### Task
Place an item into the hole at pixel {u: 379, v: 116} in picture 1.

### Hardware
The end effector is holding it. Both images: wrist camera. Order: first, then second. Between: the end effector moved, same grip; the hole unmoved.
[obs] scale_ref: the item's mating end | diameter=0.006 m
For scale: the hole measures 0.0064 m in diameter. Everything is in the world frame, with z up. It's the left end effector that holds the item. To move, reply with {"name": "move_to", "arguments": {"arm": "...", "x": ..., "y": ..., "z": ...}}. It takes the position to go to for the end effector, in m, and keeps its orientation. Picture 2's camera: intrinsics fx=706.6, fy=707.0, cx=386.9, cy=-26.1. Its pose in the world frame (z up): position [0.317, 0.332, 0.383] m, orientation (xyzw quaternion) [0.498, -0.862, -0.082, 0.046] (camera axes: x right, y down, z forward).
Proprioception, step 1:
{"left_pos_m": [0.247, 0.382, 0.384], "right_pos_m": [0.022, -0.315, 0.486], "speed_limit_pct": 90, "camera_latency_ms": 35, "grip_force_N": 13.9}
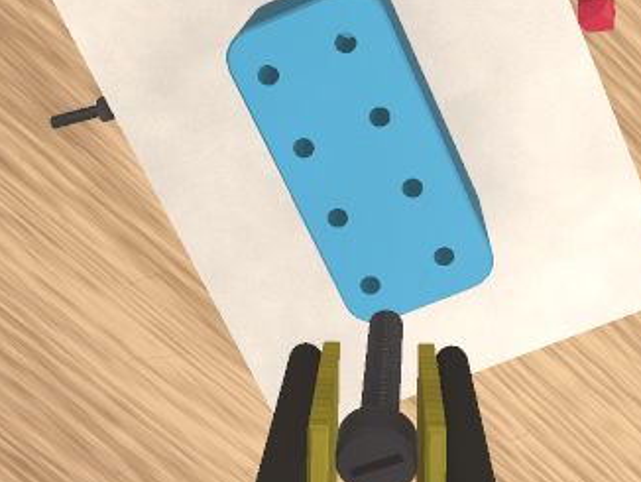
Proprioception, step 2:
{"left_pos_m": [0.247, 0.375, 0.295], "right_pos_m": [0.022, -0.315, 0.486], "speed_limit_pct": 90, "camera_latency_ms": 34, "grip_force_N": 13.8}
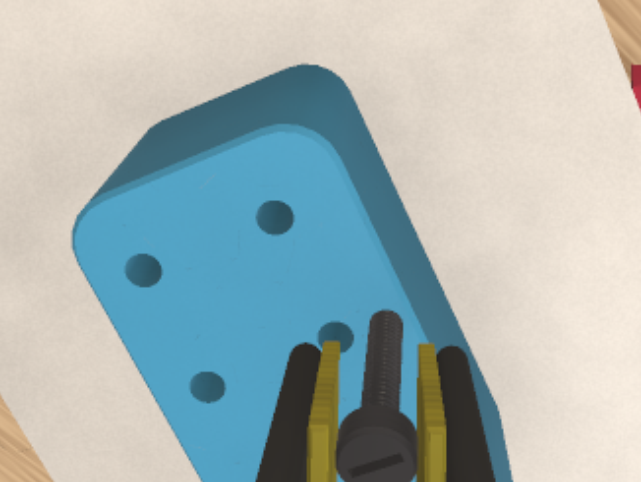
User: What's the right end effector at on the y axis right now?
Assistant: -0.315 m
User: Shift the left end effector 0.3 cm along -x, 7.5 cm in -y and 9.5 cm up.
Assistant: {"name": "move_to", "arguments": {"arm": "left", "x": 0.244, "y": 0.300, "z": 0.390}}
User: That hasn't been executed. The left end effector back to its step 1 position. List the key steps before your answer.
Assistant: Now at [0.247, 0.375, 0.295]
Move by [0.000, 0.007, 0.089]
x: 0.247 + 0.000 = 0.247
y: 0.375 + 0.007 = 0.382
z: 0.295 + 0.089 = 0.384
Final answer: {"name": "move_to", "arguments": {"arm": "left", "x": 0.247, "y": 0.382, "z": 0.384}}
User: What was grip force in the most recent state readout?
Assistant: 13.8 N
